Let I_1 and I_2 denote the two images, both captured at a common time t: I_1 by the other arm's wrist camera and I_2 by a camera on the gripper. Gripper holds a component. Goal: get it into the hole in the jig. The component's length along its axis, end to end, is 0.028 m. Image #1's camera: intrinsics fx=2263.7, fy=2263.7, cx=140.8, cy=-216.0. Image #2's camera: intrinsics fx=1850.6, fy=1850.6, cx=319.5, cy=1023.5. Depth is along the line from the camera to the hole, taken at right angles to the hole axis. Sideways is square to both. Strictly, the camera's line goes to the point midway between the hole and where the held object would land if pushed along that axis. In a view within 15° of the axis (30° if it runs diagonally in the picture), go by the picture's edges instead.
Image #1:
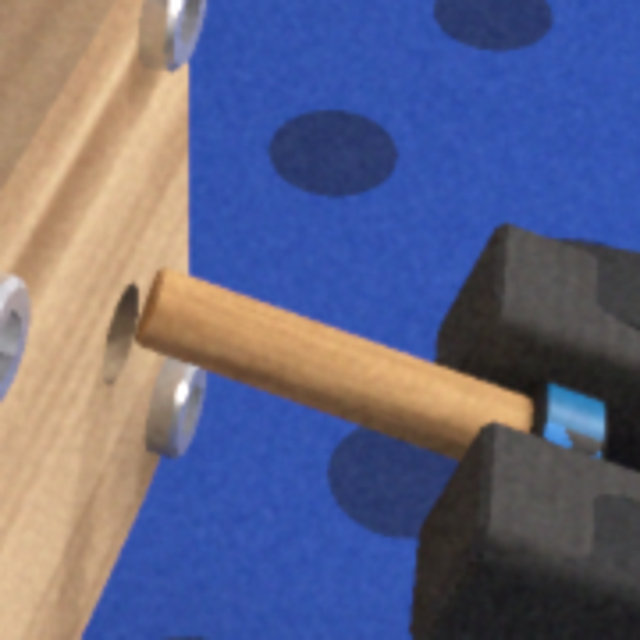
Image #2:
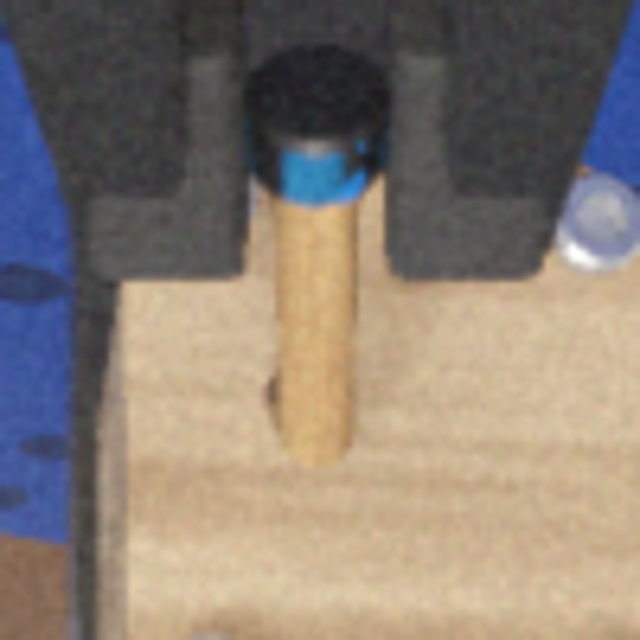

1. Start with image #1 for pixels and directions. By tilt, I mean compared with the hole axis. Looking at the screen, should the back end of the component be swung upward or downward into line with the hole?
upward
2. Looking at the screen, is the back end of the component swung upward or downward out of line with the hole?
downward
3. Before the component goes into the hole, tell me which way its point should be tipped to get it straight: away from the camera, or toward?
Away
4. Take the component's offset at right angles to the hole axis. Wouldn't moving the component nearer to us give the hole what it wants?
No
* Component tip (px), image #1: (147,305)
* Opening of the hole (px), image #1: (121,334)
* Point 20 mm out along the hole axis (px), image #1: (439,419)
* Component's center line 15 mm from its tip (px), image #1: (380,388)
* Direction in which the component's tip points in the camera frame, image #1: [-0.94, -0.34, -0.02]
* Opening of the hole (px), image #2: (310,401)
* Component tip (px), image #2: (317,438)
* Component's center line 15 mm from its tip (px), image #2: (316,275)
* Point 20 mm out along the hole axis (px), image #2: (370,270)
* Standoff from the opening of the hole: 0.2 cm
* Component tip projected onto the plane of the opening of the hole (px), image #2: (312,448)
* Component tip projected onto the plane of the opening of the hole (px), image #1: (120,297)
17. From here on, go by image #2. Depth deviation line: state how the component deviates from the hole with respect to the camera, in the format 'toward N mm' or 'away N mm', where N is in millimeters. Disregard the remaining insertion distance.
toward 3 mm
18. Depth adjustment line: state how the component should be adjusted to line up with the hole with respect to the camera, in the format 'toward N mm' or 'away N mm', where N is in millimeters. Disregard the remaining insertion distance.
away 3 mm
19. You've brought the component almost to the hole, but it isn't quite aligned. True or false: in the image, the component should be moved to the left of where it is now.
True
